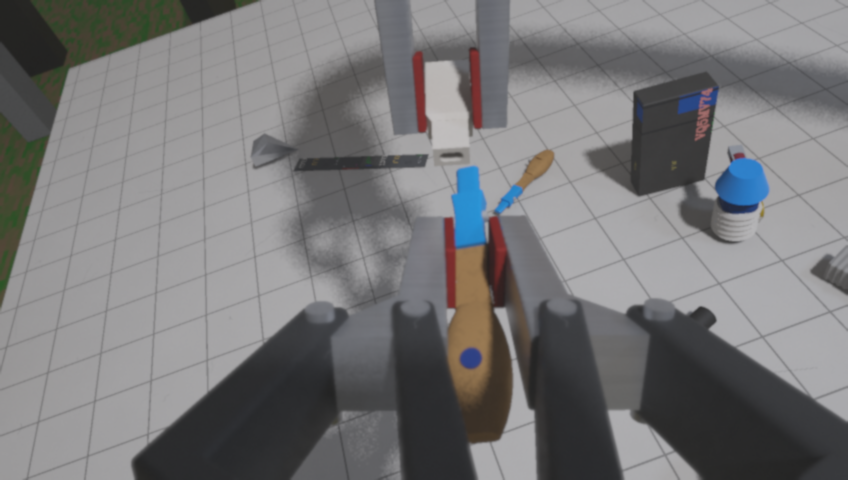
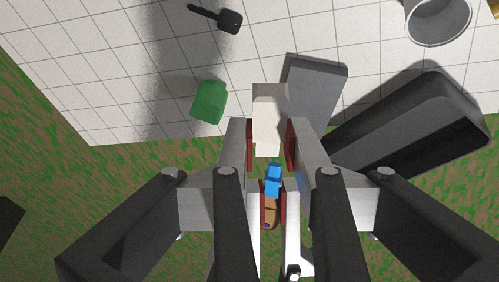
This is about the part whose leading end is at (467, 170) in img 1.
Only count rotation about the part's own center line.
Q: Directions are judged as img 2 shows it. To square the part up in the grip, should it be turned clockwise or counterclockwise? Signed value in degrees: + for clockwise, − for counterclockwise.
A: -15
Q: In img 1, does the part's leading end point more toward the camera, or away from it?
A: away
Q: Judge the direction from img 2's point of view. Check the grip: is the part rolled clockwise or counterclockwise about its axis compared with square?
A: clockwise
